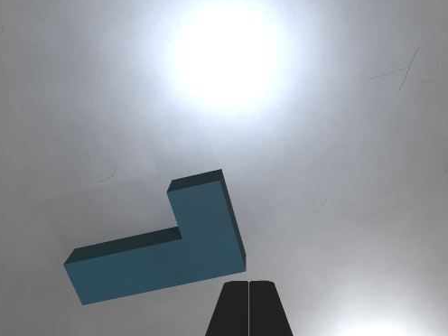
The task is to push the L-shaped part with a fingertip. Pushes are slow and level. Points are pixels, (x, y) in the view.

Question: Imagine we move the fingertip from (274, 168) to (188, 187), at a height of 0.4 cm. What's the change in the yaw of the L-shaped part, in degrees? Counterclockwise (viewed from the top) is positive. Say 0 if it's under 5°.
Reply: 19
